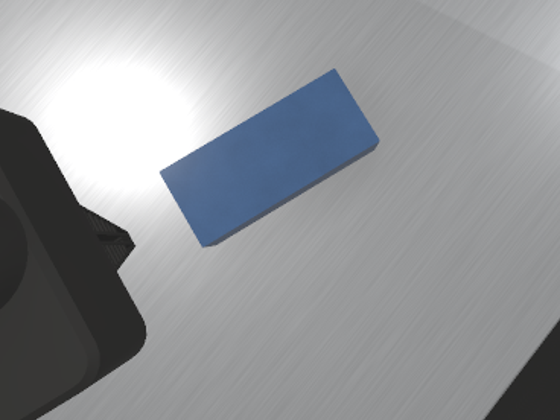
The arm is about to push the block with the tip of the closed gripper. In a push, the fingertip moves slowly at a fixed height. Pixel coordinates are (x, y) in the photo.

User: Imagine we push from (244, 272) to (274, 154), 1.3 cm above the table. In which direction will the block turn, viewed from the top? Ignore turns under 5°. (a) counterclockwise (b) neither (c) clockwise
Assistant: c
